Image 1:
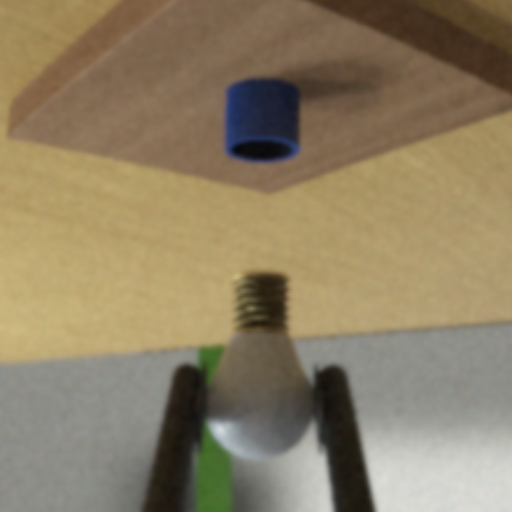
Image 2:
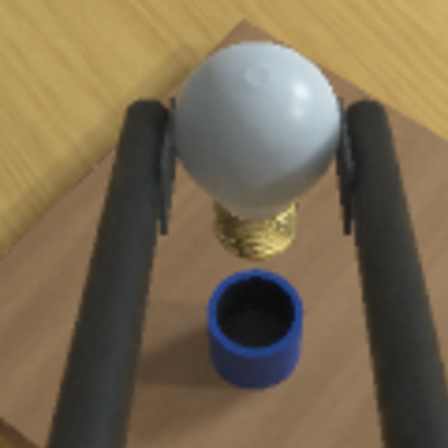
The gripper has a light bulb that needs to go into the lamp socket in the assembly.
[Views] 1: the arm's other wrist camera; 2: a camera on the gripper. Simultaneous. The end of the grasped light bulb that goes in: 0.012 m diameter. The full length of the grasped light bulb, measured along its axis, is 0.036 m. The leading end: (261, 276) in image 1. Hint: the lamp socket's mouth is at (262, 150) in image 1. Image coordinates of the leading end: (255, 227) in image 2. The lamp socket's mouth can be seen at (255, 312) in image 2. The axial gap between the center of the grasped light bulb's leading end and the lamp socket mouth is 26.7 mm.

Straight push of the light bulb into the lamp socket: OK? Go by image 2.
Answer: Yes. It's lined up and straight, so slide it straight in.
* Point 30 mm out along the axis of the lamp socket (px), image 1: (260, 292)
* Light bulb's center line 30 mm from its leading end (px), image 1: (259, 427)
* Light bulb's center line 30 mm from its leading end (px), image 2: (256, 105)
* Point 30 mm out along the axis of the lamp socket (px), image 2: (256, 216)
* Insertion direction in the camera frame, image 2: [-0.02, 0.59, 0.81]
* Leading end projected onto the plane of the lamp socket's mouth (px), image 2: (254, 311)
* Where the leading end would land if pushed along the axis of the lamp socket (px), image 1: (262, 150)
